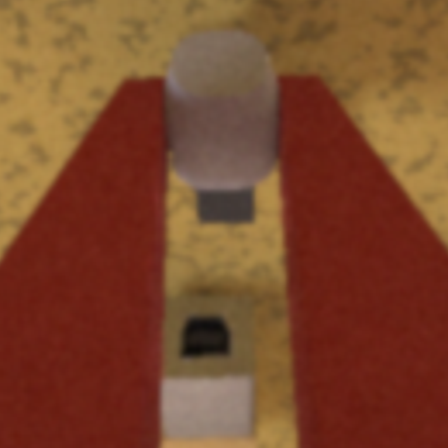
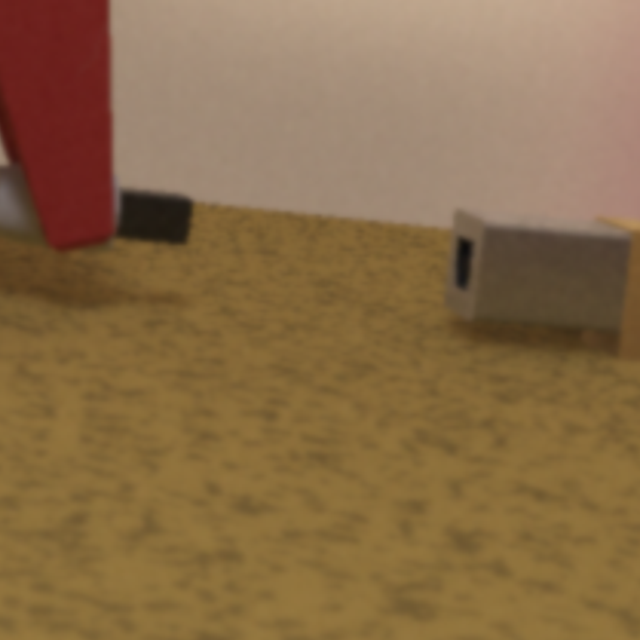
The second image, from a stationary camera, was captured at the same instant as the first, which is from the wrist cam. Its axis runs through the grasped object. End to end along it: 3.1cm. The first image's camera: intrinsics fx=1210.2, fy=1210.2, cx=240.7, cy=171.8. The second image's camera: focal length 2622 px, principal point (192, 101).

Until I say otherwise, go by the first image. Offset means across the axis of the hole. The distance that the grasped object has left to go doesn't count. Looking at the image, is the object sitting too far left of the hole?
No

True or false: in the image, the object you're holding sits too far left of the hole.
False

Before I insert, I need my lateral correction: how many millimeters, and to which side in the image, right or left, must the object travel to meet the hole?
4 mm, left

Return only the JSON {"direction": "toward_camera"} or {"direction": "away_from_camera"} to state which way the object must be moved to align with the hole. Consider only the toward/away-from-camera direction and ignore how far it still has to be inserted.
{"direction": "away_from_camera"}

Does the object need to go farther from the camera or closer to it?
Farther from the camera, by 3 mm.

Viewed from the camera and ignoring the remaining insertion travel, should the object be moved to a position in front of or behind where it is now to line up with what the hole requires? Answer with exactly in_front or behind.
behind
